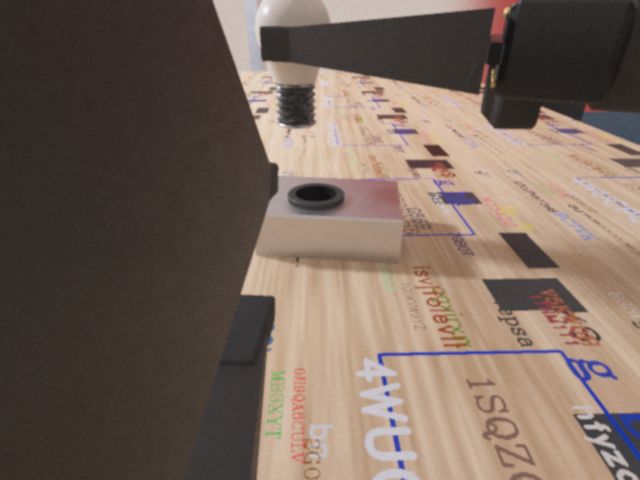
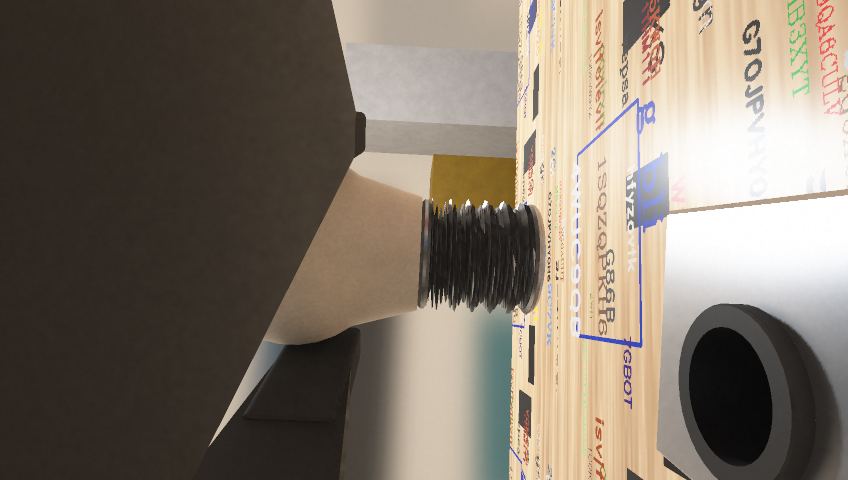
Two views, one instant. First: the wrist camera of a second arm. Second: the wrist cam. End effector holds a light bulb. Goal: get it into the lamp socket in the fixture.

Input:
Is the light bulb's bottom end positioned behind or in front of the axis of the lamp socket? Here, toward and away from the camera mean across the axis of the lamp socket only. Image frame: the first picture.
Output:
Behind
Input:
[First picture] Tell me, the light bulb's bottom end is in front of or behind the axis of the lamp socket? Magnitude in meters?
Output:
0.027 m behind
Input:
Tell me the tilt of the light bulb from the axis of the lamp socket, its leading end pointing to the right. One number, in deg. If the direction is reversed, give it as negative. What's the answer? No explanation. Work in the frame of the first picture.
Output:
0
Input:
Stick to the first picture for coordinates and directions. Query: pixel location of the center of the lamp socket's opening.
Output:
(316, 193)
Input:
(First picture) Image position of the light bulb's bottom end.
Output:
(296, 124)
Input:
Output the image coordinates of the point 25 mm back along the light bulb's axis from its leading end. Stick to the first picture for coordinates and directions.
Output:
(295, 83)
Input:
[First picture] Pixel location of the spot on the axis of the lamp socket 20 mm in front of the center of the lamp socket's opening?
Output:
(315, 162)
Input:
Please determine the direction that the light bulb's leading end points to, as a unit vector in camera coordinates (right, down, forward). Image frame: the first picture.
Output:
[0.00, 0.87, 0.50]
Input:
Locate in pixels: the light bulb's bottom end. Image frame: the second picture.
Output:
(532, 258)
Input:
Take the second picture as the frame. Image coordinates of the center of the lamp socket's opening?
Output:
(725, 394)
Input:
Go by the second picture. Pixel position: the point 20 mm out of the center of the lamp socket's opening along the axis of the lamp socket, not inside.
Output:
(626, 389)
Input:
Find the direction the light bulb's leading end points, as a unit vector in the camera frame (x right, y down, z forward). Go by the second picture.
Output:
[1.00, 0.05, 0.02]
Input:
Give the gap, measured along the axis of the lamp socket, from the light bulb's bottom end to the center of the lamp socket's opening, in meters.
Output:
0.036
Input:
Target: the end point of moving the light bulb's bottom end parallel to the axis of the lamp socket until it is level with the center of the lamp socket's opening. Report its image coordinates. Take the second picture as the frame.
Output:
(688, 266)
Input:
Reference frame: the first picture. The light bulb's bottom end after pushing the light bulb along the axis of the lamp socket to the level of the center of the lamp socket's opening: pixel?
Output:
(298, 178)
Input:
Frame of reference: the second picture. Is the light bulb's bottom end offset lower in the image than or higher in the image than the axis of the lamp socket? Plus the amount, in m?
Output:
0.027 m higher
